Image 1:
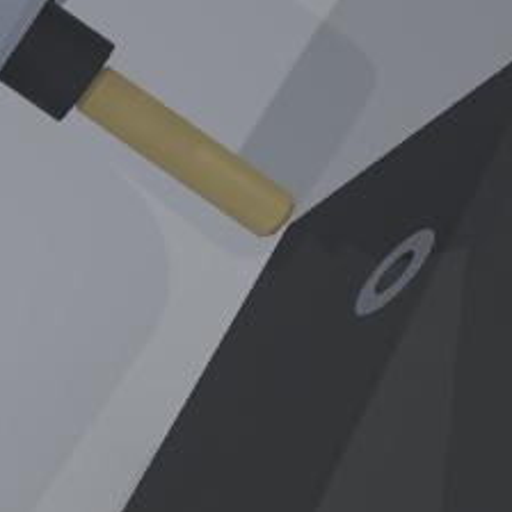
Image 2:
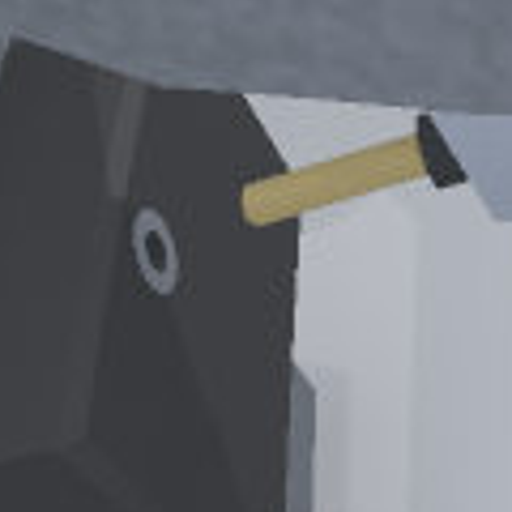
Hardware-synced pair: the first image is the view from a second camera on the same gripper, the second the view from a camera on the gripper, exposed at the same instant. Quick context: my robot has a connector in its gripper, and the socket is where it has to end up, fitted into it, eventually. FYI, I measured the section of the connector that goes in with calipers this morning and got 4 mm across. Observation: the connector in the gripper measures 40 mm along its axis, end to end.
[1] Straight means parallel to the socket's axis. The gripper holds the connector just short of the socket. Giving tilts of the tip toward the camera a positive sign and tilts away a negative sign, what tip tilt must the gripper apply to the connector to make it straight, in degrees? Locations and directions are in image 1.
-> +3°
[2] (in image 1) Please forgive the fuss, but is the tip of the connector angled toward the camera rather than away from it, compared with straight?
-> No
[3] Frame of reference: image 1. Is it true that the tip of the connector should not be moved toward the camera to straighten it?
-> No
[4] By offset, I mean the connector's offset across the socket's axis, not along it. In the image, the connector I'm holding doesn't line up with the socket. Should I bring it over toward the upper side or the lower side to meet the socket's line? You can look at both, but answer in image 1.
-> upper
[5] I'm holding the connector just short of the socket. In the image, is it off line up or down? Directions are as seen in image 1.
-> down
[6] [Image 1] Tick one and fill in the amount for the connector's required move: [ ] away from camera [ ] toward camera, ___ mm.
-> Away from camera, 1.7 mm
